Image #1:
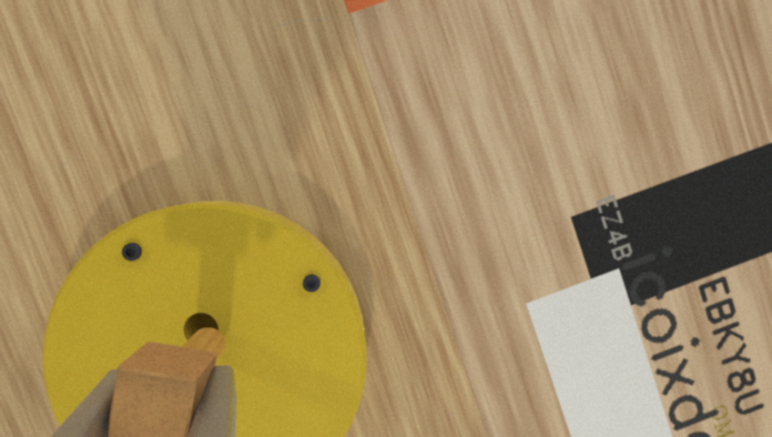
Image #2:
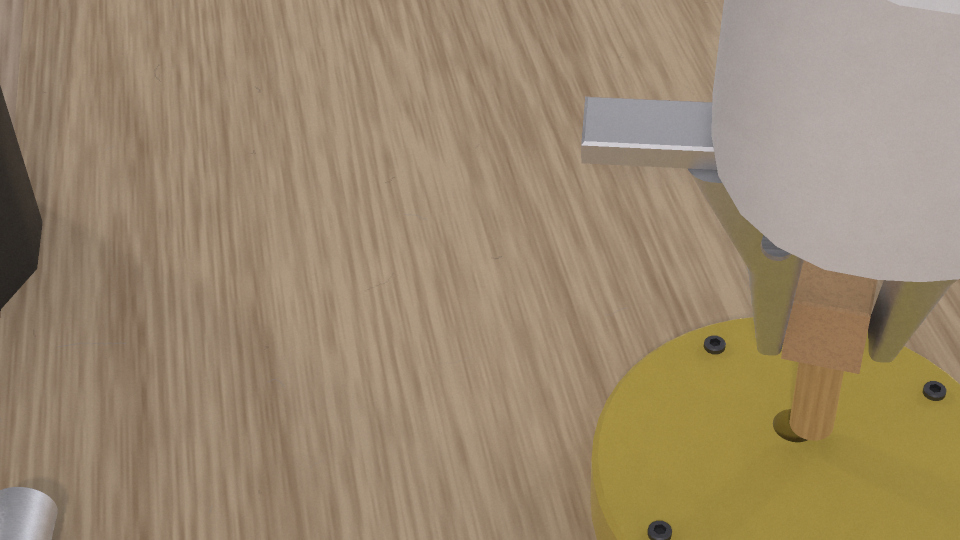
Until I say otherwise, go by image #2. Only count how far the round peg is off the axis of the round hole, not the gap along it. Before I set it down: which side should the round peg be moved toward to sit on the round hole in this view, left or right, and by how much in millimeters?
Left, 3.3 millimeters

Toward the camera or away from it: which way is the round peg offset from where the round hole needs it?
Toward
